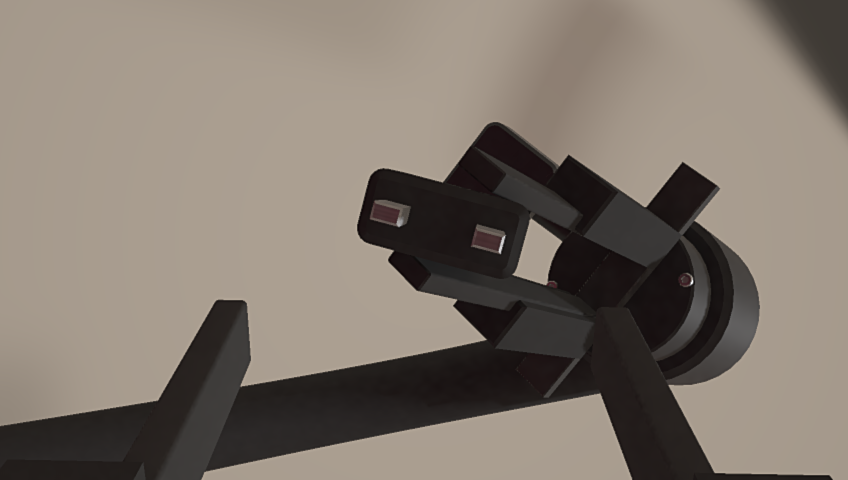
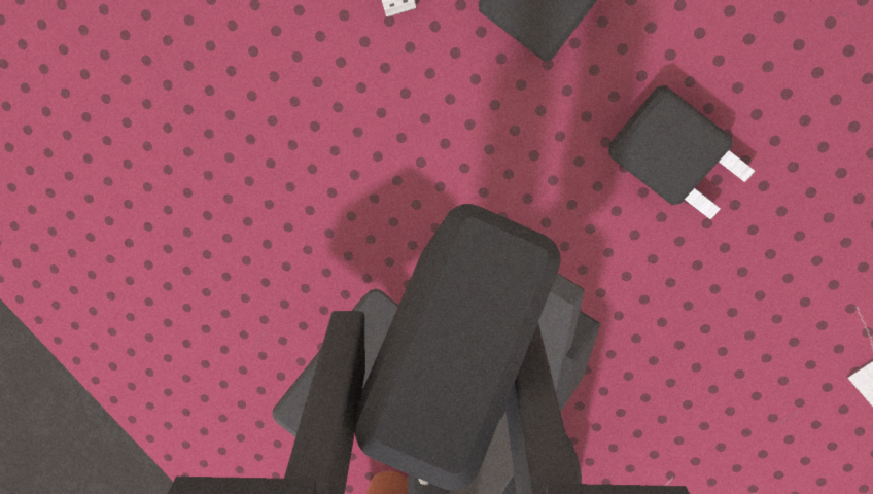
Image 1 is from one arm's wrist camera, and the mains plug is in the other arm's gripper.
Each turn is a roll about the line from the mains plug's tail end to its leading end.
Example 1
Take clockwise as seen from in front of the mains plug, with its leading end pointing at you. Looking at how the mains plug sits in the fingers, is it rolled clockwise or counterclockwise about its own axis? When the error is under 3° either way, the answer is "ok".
Counterclockwise
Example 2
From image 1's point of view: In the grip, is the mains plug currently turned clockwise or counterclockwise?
Counterclockwise
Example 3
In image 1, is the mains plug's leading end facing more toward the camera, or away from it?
Toward
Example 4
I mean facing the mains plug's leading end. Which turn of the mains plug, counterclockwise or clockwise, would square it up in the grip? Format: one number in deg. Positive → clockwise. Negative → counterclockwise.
22
